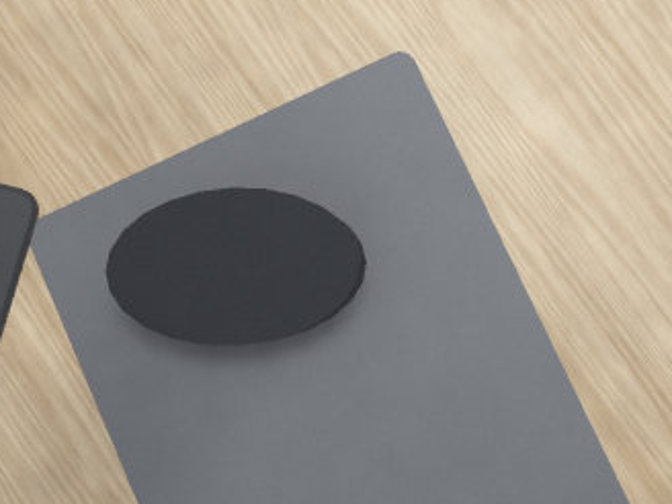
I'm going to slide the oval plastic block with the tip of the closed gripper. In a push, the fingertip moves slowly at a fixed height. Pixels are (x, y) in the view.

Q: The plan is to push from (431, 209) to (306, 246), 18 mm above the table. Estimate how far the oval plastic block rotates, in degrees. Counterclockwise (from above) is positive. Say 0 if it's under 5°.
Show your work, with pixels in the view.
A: In the view, it goes mostly left.
The center of mass is at (239, 266).
The push's line passes through the center of mass.
Pushing left, through the center of mass, slides it with almost no turn.
Answer: 0
